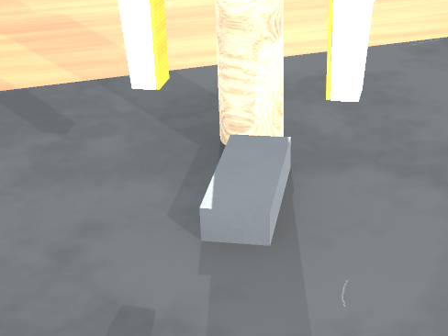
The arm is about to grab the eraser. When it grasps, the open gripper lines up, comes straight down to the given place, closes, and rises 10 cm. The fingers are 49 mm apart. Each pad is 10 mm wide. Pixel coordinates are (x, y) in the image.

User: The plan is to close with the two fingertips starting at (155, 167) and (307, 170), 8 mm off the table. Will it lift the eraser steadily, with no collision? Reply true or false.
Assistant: true
